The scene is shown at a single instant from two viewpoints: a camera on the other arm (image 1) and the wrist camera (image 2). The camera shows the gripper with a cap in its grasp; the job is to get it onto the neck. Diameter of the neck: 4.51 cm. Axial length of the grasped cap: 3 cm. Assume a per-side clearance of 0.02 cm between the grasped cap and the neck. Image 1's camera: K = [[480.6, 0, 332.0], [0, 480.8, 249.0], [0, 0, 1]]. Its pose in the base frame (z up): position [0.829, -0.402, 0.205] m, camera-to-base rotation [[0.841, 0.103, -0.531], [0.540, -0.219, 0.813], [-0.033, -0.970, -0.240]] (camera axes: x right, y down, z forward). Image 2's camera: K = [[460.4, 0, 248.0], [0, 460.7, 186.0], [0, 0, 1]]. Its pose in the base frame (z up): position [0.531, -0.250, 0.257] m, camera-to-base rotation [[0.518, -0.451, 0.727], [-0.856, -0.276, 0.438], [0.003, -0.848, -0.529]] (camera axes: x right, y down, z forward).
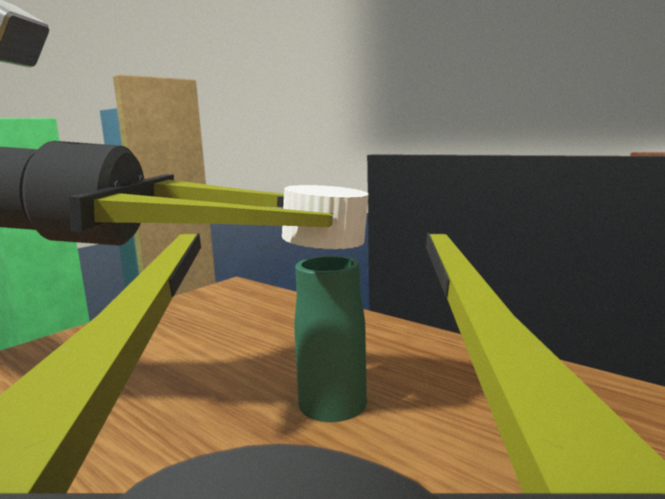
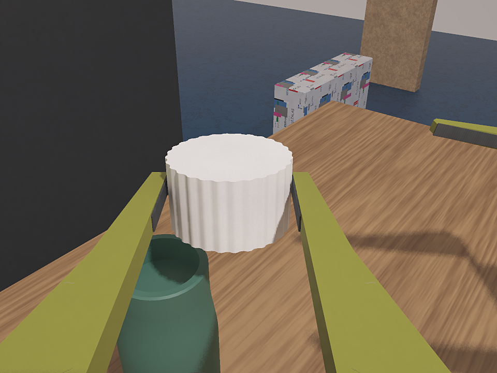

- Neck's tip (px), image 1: (327, 263)
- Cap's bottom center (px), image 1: (323, 238)
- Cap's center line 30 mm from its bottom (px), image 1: (326, 190)
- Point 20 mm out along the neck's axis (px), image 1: (326, 235)
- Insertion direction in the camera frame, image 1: [0.03, 0.97, 0.24]
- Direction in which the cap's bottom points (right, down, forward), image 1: [-0.07, 0.97, 0.24]
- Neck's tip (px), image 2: (159, 263)
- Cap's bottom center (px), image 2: (230, 219)
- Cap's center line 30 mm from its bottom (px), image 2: (229, 154)
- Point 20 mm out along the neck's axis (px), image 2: (154, 228)
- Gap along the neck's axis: 25.2 mm
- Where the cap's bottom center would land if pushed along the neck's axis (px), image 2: (231, 263)
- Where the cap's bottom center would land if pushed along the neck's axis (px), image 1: (324, 277)

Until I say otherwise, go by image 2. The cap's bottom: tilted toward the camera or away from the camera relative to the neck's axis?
Toward

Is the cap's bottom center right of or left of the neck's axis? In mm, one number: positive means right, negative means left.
32.8

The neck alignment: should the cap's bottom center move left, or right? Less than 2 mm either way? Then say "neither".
Left

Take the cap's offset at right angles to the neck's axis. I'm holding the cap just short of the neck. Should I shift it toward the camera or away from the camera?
I should shift it away from the camera.

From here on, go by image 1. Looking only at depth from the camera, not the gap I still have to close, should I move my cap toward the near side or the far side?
Toward the far side.

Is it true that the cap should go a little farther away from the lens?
Yes
